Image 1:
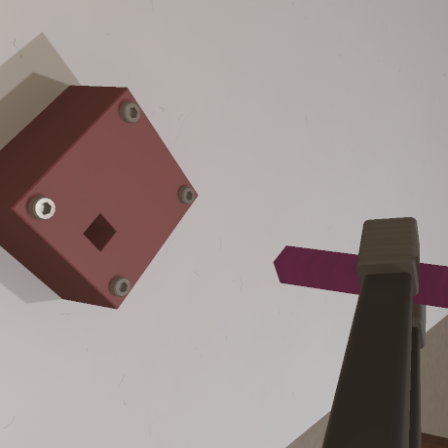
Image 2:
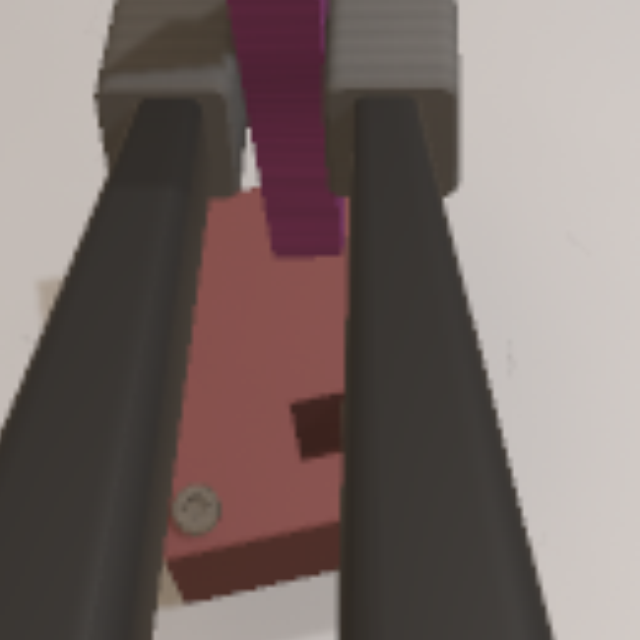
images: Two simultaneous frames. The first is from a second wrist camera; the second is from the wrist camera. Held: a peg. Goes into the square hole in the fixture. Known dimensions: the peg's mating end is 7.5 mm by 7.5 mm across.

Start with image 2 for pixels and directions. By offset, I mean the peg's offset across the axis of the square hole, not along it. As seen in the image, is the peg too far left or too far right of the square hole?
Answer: Too far right

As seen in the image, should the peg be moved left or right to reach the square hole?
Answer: Left

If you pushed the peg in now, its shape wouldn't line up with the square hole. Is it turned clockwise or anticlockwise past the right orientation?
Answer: It's turned clockwise past it.

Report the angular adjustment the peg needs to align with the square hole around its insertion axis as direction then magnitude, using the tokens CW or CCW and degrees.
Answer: CCW 12.5

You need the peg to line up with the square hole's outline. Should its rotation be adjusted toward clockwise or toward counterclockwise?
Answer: It should be adjusted toward counterclockwise.

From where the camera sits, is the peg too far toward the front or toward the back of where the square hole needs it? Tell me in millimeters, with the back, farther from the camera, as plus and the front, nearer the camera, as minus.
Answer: -1.3 mm
